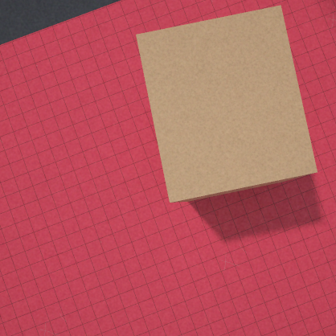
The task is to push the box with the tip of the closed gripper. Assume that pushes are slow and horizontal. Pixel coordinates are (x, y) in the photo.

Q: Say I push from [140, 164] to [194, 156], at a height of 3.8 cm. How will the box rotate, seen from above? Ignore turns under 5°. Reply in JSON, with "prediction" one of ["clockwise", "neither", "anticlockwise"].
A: {"prediction": "anticlockwise"}

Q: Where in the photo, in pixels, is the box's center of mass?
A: [224, 124]
